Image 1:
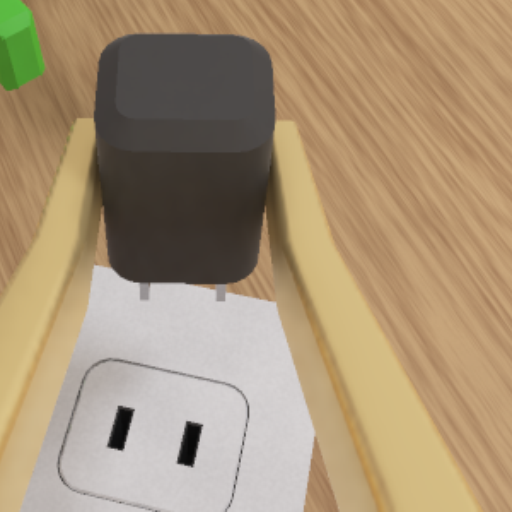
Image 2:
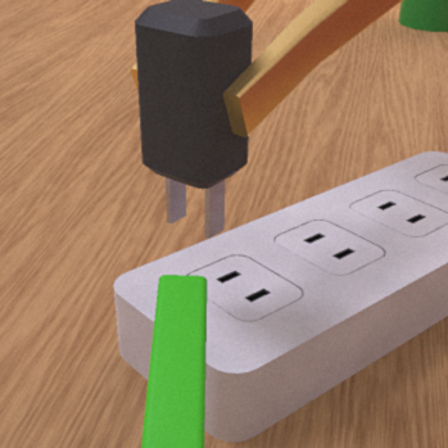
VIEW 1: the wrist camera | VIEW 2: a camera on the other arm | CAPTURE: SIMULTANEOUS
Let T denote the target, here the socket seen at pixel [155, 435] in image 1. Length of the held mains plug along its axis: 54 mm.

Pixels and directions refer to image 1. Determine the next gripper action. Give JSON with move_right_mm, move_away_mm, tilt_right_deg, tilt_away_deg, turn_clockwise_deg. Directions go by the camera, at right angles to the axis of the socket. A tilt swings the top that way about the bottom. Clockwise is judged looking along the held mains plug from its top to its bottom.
{"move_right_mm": -5.1, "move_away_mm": -16.2, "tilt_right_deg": 0, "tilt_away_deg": 0, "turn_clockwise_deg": 12}
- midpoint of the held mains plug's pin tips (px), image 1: [182, 285]
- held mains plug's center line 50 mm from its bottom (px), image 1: [185, 96]
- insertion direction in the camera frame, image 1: [-0.02, 0.64, 0.77]
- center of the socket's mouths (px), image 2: [242, 285]
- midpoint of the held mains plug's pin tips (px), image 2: [195, 227]
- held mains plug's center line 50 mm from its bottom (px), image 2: [193, 27]
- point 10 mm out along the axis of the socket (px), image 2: [244, 256]
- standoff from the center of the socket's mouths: 24.9 mm
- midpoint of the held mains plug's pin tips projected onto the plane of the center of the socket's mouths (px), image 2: [195, 305]
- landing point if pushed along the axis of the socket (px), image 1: [182, 350]
